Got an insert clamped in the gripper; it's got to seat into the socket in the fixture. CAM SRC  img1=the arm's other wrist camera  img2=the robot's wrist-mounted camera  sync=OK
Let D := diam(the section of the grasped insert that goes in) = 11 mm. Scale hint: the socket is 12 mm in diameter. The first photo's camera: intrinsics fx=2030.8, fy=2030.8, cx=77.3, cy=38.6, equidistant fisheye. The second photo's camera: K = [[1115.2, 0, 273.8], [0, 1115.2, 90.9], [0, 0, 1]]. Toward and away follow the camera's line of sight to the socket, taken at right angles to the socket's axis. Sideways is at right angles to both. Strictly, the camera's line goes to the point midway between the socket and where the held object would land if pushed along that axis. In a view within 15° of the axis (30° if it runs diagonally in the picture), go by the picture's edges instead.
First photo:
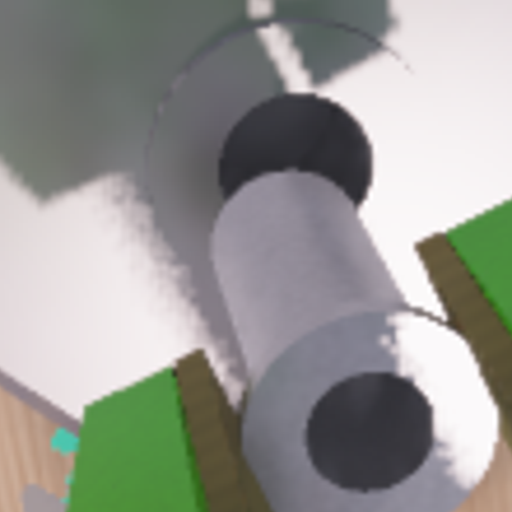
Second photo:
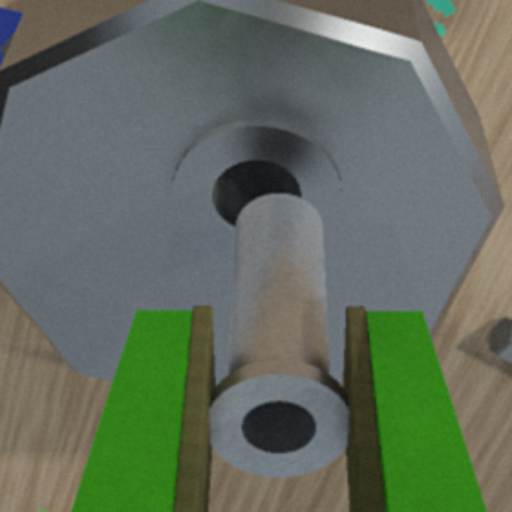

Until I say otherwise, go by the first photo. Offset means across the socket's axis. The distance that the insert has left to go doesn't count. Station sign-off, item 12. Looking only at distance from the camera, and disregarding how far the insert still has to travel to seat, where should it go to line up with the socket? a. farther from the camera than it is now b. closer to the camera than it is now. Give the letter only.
b

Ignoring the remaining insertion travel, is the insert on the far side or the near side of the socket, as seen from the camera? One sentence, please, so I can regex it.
It is on the far side.

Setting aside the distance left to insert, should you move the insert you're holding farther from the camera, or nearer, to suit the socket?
Nearer

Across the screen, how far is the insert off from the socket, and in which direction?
3.0 mm to the left

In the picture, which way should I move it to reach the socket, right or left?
right

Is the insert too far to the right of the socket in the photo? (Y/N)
N
